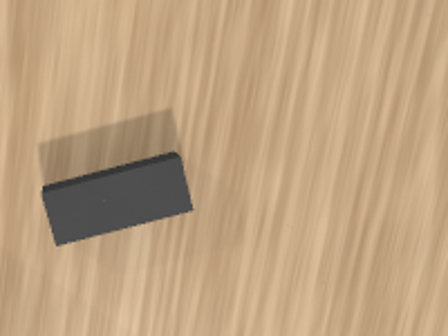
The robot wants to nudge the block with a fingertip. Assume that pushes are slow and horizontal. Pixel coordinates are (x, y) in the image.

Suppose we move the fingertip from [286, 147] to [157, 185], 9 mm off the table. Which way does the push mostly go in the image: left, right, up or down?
left

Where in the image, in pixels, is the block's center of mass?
[116, 197]

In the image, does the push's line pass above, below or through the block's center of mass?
Through it

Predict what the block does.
It slides along with almost no turn.
